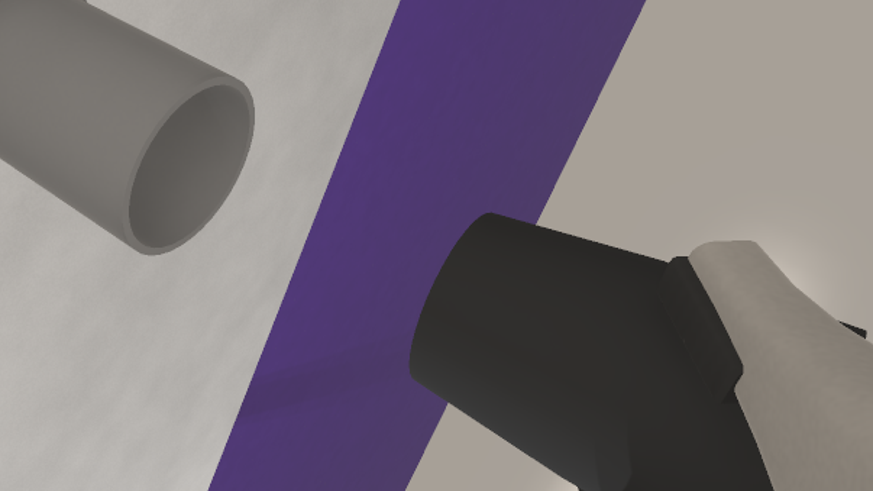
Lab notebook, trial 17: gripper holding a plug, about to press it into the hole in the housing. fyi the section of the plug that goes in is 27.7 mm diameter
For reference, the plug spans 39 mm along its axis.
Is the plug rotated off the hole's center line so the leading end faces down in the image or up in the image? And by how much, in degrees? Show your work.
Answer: Leading end at (455, 297)
30 mm back along its center line: (710, 414)
If it were straight, that would be at (698, 436)
The difference has a component of 25.3 px up in the image
At about 9.06 px/mm, that's 25.3 / 9.06 = 2.8 mm
Its tail end leans asin(2.8 / 30) = 5° that way, so its leading end points down in the image
Final answer: Down, 5°
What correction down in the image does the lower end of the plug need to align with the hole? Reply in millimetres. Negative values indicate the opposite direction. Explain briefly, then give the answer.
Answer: Leading end at (455, 297), hole at (192, 168)
Gap along the axis ≈ 44.7 mm
Pushed straight in, it lands at (192, 147)
Its miss has a component of 18.7 px up in the image
Scale that way ≈ 6.49 px/mm
Offset = 18.7 / 6.49 = 2.9 mm
Final answer: 2.9
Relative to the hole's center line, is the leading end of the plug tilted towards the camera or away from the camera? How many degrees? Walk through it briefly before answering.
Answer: If it were straight, the plug would be seen about 77° from end-on
It's seen about 76° from end-on
Its tail end leans 77 - 76 = 1° towards the camera, so its leading end points away from the camera
Final answer: Away, 1°
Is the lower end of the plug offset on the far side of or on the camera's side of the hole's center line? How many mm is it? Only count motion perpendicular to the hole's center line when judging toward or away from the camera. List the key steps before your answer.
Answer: Leading end at (455, 297), hole at (192, 168)
Gap along the axis ≈ 44.7 mm
Pushed straight in, it lands at (192, 147)
Its miss has a component of 10.4 px towards the camera
Scale that way ≈ 3.22 px/mm
Offset = 10.4 / 3.22 = 3.2 mm
Final answer: Camera's side, 3.2 mm
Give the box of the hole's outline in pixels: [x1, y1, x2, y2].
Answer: [128, 85, 249, 247]
